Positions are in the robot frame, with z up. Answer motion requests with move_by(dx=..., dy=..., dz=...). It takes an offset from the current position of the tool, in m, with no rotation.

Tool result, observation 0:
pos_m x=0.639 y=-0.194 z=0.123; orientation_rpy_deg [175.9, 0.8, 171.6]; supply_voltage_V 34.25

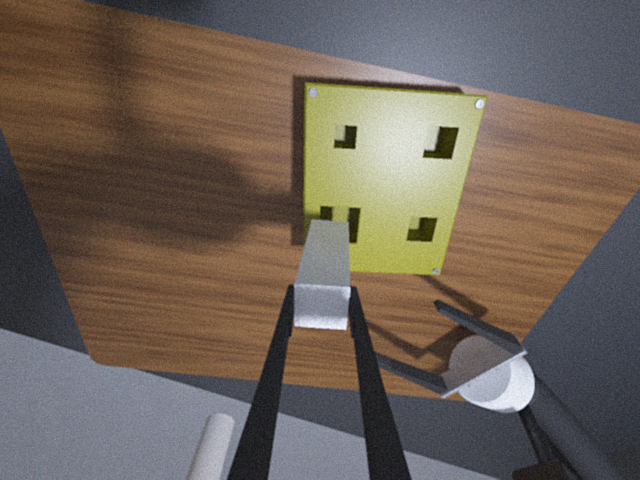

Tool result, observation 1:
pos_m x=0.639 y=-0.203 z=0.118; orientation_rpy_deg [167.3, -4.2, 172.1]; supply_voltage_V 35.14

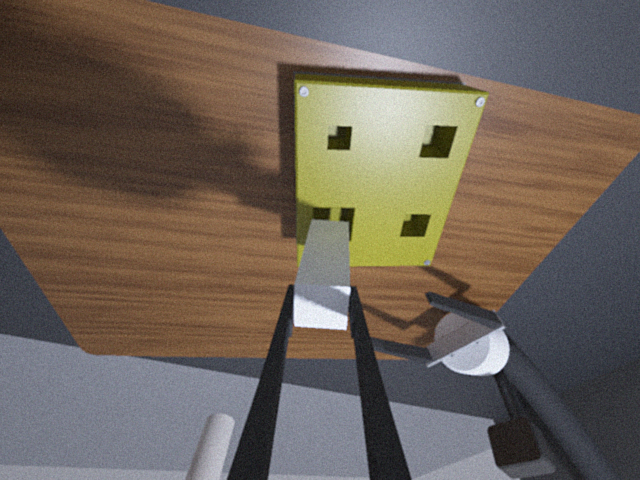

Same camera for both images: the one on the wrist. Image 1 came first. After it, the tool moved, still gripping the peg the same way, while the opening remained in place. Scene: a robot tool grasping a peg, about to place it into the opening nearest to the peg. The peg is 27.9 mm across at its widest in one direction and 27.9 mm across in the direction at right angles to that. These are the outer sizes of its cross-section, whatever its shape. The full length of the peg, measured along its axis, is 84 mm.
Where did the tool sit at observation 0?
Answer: x=0.639 y=-0.194 z=0.123
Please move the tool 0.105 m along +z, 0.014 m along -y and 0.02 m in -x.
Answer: move_by(dx=-0.020, dy=-0.014, dz=0.105)
